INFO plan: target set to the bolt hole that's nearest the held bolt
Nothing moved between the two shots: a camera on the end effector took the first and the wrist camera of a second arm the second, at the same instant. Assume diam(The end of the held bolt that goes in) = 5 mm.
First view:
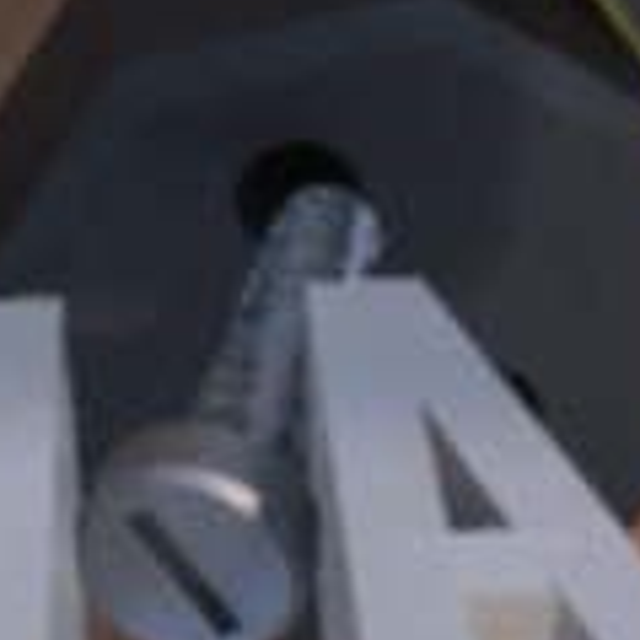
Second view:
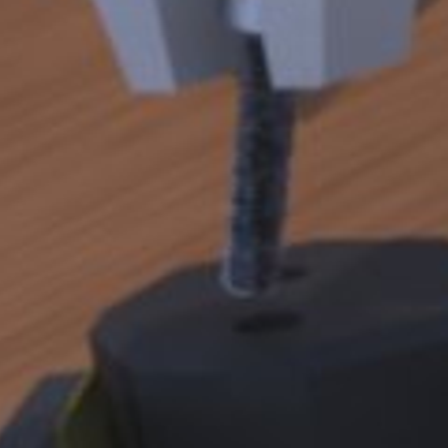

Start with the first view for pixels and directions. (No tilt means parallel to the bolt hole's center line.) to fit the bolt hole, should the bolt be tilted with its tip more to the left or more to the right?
left

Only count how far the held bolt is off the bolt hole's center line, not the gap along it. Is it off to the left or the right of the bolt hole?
right
